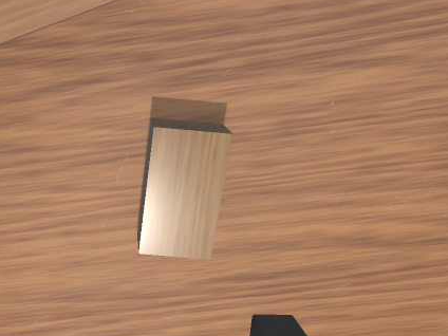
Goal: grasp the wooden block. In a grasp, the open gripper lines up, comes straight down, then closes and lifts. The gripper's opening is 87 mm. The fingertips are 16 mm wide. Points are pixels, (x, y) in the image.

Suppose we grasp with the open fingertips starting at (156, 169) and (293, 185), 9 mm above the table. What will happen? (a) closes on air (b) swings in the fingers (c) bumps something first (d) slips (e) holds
c
